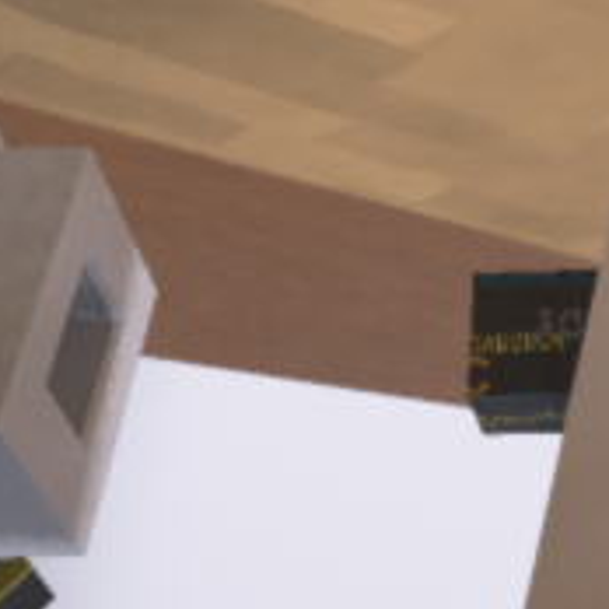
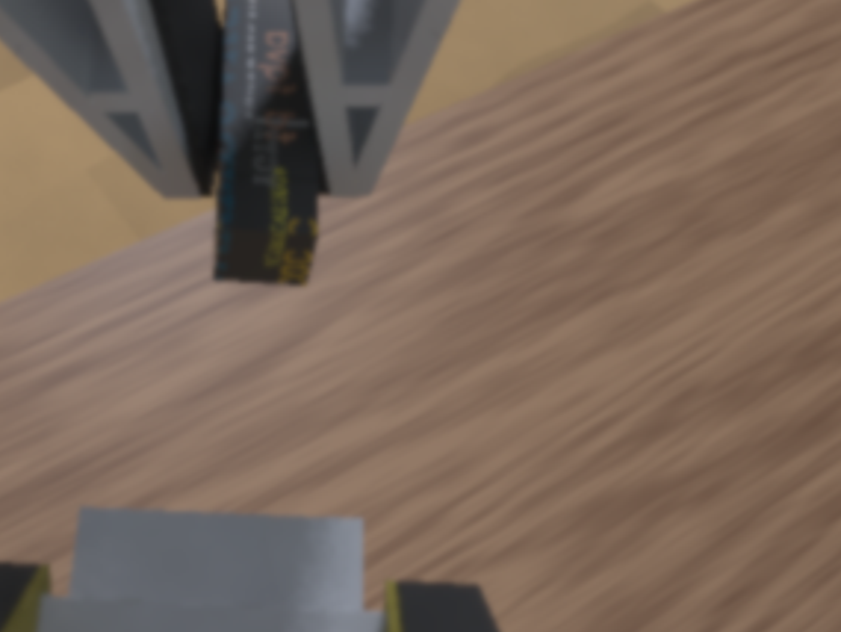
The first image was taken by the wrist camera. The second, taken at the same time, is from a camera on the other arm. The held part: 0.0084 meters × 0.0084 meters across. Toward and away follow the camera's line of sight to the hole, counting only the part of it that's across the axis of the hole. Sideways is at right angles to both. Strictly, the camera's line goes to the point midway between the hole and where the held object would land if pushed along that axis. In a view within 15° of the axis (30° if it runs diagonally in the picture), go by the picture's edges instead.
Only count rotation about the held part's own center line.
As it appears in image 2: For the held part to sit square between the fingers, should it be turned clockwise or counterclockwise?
Counterclockwise

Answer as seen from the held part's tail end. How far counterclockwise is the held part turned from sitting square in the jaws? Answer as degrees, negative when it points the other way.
12
